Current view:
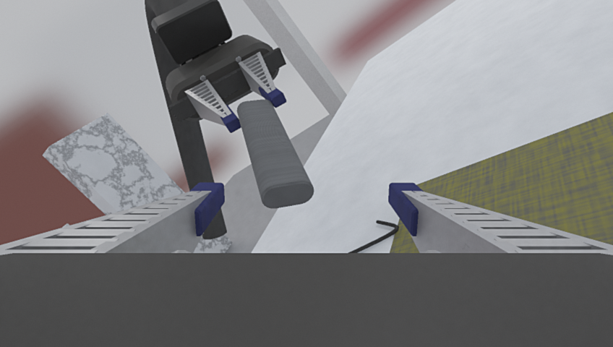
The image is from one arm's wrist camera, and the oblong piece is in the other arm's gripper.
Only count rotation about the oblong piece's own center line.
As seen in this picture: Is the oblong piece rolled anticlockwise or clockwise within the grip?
Clockwise
